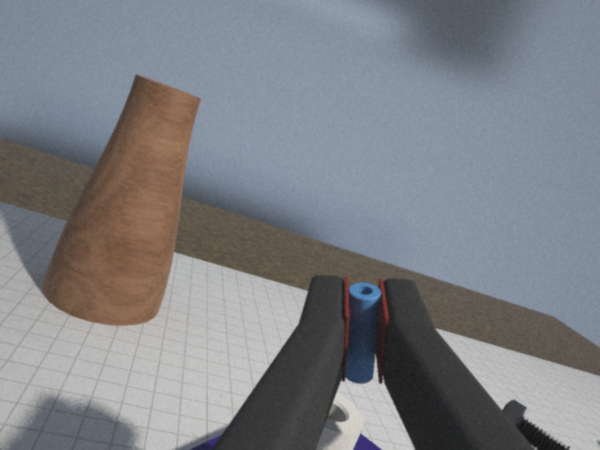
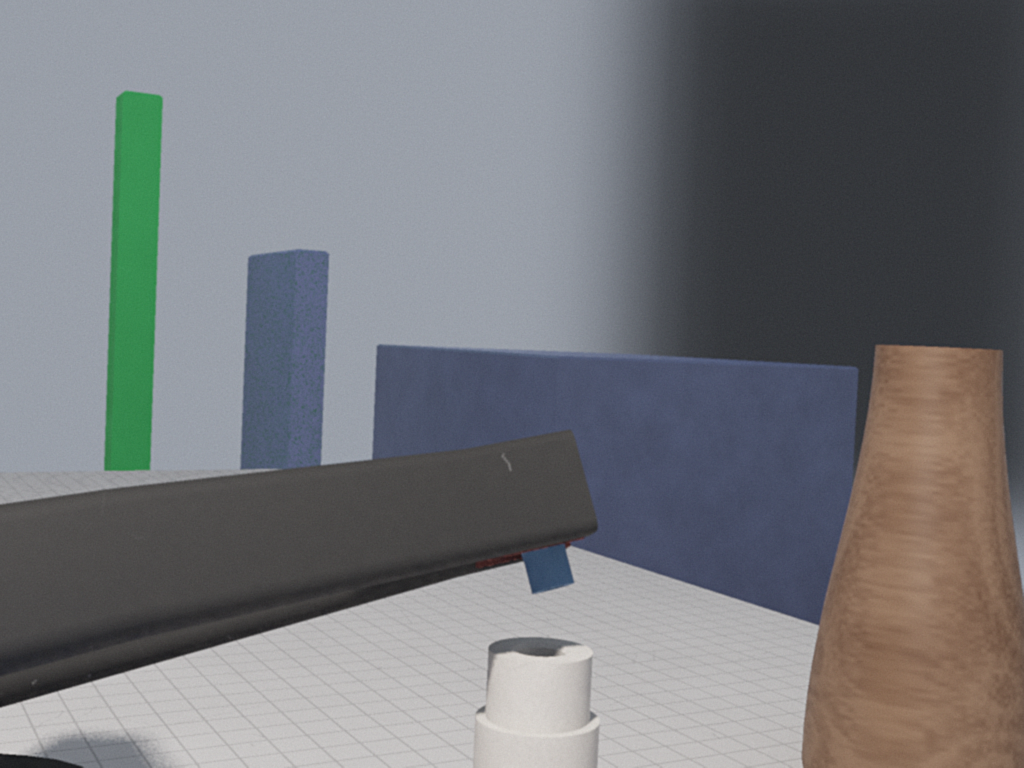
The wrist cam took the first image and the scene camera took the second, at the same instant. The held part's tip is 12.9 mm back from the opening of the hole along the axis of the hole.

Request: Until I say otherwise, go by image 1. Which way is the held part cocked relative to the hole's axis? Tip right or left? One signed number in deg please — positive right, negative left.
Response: 15
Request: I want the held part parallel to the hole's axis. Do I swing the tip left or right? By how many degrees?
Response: 15 degrees left
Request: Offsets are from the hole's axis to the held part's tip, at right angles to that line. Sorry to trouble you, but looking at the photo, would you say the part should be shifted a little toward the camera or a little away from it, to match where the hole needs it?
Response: toward
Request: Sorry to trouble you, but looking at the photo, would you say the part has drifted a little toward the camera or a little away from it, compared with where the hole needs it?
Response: away
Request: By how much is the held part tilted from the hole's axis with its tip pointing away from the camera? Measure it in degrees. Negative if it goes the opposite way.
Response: 17
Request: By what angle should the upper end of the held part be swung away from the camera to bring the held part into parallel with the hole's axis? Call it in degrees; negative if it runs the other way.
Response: 17
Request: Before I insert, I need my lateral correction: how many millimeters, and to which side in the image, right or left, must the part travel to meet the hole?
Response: 3.1 mm, left
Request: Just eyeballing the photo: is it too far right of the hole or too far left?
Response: It's too far right.
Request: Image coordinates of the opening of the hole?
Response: (331, 408)
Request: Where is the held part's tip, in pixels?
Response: (358, 373)
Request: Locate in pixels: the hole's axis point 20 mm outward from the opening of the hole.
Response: (356, 349)
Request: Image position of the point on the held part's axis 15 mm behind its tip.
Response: (361, 330)
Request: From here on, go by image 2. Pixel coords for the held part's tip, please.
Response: (553, 588)
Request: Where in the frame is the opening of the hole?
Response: (540, 649)
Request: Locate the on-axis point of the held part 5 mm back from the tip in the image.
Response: (546, 563)
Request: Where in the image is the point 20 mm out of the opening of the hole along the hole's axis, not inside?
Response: (545, 549)
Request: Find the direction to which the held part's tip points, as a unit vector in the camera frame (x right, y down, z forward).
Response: [0.25, 0.94, -0.23]
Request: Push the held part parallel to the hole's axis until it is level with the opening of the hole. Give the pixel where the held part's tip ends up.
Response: (550, 654)
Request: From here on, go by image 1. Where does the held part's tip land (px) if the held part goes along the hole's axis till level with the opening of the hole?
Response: (342, 411)
